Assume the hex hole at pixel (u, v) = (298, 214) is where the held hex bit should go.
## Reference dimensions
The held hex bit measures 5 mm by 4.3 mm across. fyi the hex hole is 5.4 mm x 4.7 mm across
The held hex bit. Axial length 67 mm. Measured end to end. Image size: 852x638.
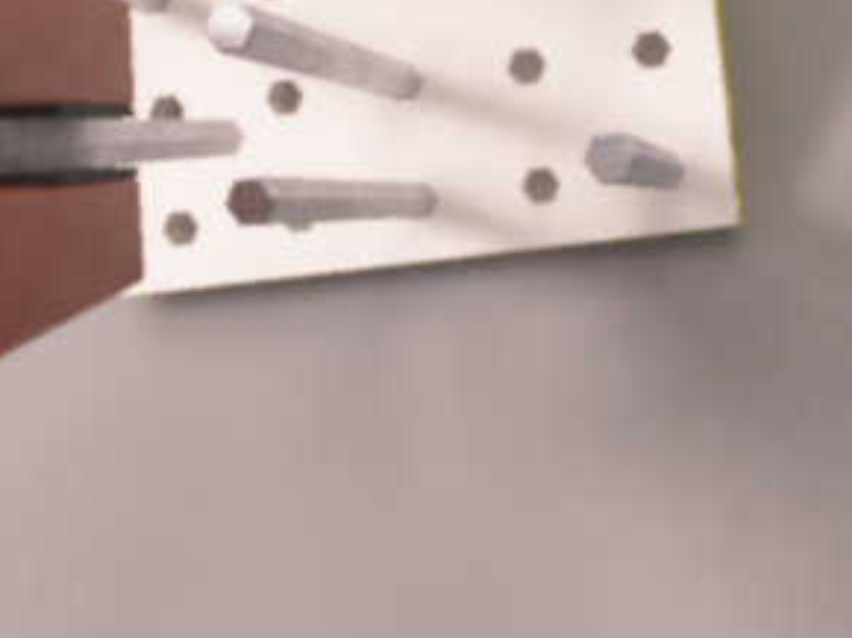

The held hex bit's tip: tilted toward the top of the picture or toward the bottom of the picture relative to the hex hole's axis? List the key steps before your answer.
Tip at (225, 137)
50 mm back along its center line: (7, 146)
If it were straight, that would be at (1, 113)
The difference has a component of 33.2 px toward the bottom of the picture
At about 12.07 px/mm, that's 33.2 / 12.07 = 2.8 mm
Its rear end leans asin(2.8 / 50) = 3° that way, so its tip points toward the top of the picture
=> up
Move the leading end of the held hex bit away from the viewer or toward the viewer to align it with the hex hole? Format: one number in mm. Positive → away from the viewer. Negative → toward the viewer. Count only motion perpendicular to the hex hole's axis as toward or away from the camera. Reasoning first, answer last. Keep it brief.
Tip at (225, 137), hex hole at (298, 214)
Gap along the axis ≈ 20.9 mm
Pushed straight in, it lands at (285, 144)
Its miss has a component of 15.3 px away from the viewer
Scale that way ≈ 7.4 px/mm
Offset = 15.3 / 7.4 = 2.1 mm
=> -2.1
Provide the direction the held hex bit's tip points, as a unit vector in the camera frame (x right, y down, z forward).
[0.11, -0.08, 0.99]
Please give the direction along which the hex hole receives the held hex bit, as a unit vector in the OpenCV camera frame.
[0.11, -0.02, 0.99]
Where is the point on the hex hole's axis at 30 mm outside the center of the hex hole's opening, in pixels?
(210, 217)
